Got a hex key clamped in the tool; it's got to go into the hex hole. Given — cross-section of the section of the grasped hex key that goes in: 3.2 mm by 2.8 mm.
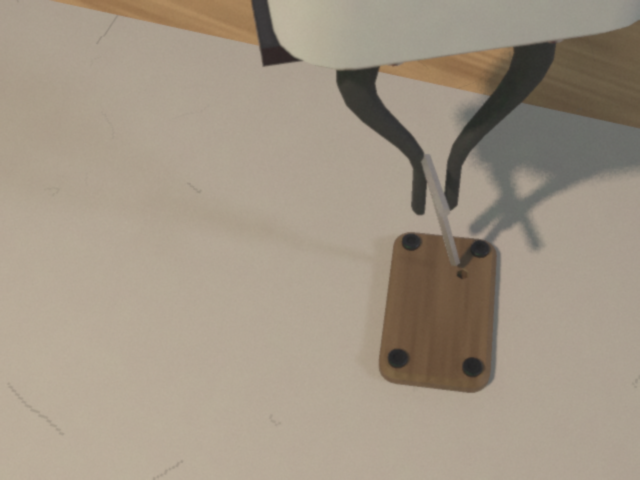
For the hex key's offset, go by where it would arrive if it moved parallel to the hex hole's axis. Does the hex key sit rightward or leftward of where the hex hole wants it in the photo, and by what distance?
Leftward, 2.8 mm

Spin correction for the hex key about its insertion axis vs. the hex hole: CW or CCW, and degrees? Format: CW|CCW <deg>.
CW 19.7

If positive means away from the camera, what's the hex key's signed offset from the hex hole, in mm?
+0.7 mm

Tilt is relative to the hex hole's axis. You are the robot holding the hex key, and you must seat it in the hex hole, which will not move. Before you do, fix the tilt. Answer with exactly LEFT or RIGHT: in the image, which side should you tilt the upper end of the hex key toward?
RIGHT
